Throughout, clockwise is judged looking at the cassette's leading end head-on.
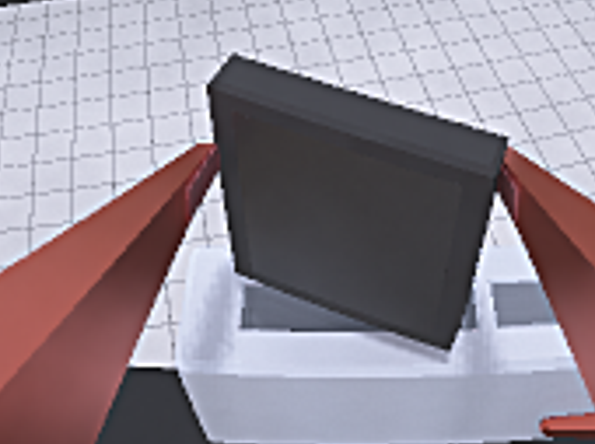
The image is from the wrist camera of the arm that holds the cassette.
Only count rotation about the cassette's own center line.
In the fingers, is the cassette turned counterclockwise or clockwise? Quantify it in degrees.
Counterclockwise, 23°
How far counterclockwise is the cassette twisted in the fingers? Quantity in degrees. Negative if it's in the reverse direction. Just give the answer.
23
